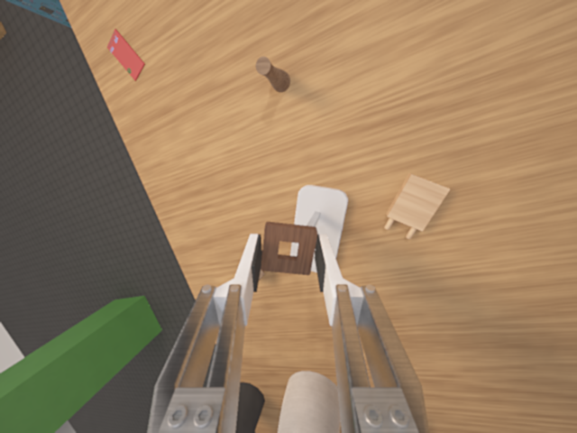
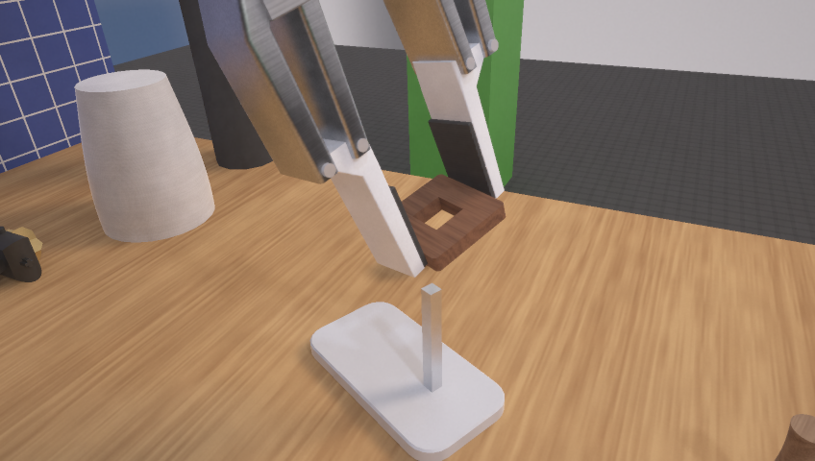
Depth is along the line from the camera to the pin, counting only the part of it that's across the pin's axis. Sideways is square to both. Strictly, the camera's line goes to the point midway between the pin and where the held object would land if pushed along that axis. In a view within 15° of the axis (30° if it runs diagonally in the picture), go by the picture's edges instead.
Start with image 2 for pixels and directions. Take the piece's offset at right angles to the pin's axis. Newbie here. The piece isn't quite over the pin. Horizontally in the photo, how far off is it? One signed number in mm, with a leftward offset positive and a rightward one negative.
-4.5 mm
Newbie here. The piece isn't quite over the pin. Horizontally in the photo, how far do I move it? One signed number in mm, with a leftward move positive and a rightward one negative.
+4.5 mm
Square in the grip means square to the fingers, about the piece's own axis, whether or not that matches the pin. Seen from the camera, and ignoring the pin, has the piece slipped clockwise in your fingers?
Yes
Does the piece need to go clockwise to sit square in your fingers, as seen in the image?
No
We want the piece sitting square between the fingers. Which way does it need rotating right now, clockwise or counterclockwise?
It needs rotating counterclockwise, by 7°.
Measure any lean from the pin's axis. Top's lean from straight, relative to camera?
11° toward the camera.
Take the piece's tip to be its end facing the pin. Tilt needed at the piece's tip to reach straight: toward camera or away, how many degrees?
Toward, 11°
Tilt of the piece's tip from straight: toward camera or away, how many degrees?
Away, 11°
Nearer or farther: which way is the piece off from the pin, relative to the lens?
Farther
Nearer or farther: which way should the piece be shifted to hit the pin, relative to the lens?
Nearer
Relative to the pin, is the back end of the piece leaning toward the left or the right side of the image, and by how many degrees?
Toward the left side, 12 degrees
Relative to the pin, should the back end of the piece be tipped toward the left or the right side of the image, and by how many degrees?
Toward the right side, 12 degrees
